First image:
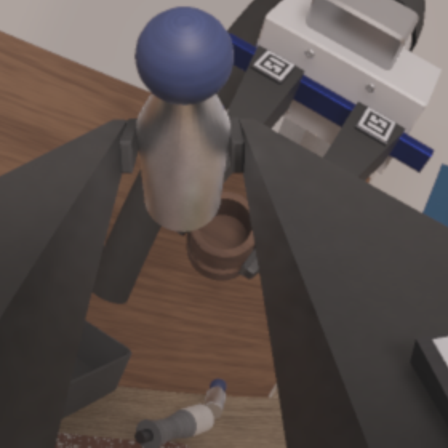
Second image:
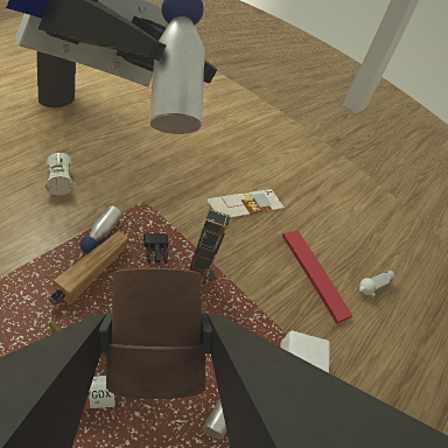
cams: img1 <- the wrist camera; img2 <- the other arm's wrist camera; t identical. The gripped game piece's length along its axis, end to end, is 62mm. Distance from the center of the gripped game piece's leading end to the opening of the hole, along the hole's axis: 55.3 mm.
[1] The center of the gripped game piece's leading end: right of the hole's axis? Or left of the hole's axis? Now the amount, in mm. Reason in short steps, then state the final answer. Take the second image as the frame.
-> Leading end at (175, 125), hole at (157, 273)
Gap along the axis ≈ 55.3 mm
Pushed straight in, it lands at (173, 279)
Its miss has a component of 16.4 px right
Scale that way ≈ 3.3 px/mm
Offset = 16.4 / 3.3 = 5.0 mm
So: 5.0 mm right
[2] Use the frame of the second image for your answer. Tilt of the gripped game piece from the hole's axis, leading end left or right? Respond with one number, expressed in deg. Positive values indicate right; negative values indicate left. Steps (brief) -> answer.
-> Leading end at (175, 125)
50 mm back along its center line: (182, 16)
If it were straight, that would be at (176, 22)
The difference has a component of 5.3 px right
At about 2.48 px/mm, that's 5.3 / 2.48 = 2.1 mm
Its rear end leans asin(2.1 / 50) = 2° that way, so its leading end points left
So: -2
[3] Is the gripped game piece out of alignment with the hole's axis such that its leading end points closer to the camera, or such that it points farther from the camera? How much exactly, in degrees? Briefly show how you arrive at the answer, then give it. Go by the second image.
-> Leading end at (175, 125)
50 mm back along its center line: (182, 16)
If it were straight, that would be at (176, 22)
The difference has a component of 7.4 px closer to the camera
At about 1.58 px/mm, that's 7.4 / 1.58 = 4.7 mm
Its rear end leans asin(4.7 / 50) = 5° that way, so its leading end points farther from the camera
So: 5 degrees farther
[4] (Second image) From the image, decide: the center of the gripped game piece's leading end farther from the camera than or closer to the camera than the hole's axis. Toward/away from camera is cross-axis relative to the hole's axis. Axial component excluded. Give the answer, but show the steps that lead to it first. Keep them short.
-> The second image: leading end at (175, 125), hole at (157, 273)
The first image: leading end at (182, 198), hole at (225, 223)
Let g be the gap along the axis, d the offset away from the second image's camera, and s the offset to the right in the second image
s ≈ 5.0 mm
In the second image it looks 53.0 mm out along the axis: 0.99 g - 0.11 d = 53.0
In the first image it looks 4.5 mm out along the axis: 0.32 g - 0.86 d + 0.39 s = 4.5
Solving: g = 55.5 mm, d = 17.7 mm
So: farther
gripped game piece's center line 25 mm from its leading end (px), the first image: (183, 145)
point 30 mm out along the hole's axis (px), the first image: (230, 192)
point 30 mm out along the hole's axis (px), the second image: (159, 172)
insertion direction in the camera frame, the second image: [-0.01, 1.00, -0.10]
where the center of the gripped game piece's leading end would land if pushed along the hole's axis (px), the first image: (185, 254)
